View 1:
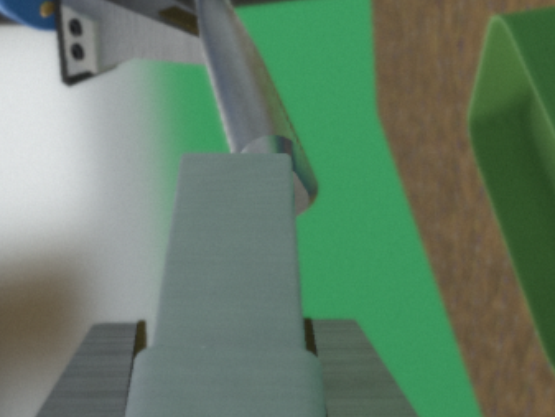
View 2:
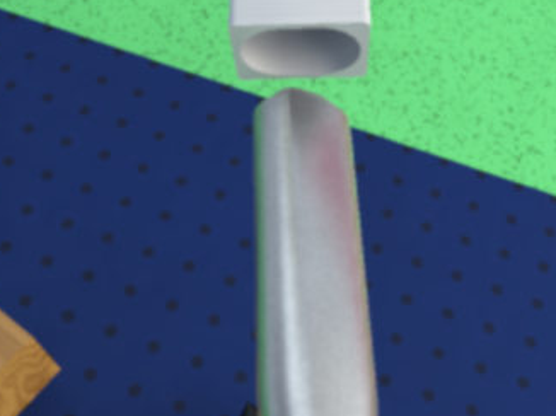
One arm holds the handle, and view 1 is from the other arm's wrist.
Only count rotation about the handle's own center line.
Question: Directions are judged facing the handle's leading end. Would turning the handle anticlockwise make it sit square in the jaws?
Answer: No
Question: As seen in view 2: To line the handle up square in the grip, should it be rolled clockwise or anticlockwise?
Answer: Anticlockwise
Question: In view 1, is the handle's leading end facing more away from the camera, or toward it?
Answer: Toward
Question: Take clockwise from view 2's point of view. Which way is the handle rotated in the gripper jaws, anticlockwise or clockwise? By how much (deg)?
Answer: Clockwise, 28°
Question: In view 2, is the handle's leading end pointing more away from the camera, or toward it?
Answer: Away
